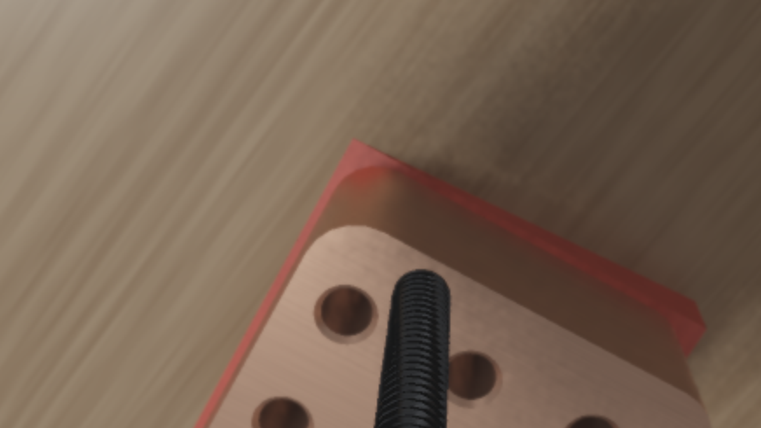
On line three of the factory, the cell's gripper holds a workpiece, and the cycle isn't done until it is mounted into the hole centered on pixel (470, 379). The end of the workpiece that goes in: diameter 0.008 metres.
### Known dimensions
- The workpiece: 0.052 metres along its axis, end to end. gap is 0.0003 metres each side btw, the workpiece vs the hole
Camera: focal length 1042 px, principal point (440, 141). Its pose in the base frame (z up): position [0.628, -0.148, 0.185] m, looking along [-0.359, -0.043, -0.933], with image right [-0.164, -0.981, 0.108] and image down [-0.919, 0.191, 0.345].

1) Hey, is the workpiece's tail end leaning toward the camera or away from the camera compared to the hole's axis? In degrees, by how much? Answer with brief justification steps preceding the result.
If it were straight, the workpiece would be seen about 24° from end-on
It's seen about 28° from end-on
Its tail end leans 28 - 24 = 4° away from the camera, so its leading end points toward the camera
=> away, 4°

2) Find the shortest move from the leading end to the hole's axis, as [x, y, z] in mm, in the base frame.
[-27.6, -1.6, 3.2]

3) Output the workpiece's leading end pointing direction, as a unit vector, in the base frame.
[-0.04, -0.12, -0.99]

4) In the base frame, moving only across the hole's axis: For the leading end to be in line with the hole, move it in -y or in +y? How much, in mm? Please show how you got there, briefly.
Move right ≈ 8.1 mm, along [-0.22, -0.96, 0.15]
Move away from the camera ≈ 26.6 mm, along [-0.97, 0.24, 0.07]
y: 8.1 × -0.96 + 26.6 × 0.24 = -1.4 mm
=> -y, 1.4 mm

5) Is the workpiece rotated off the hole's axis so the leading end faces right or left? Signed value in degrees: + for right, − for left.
-1

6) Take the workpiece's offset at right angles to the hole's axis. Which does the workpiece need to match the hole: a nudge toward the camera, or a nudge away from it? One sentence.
It needs a nudge away from the camera.

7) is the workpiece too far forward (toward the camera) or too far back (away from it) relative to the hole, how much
too far forward, 26.6 mm
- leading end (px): (421, 294)
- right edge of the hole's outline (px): (496, 381)
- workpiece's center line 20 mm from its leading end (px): (414, 374)
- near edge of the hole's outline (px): (472, 356)
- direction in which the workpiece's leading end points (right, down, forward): [0.02, -0.33, 0.94]
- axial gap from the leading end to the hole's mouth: 26.9 mm
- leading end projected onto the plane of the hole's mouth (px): (431, 224)
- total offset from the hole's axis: 27.9 mm
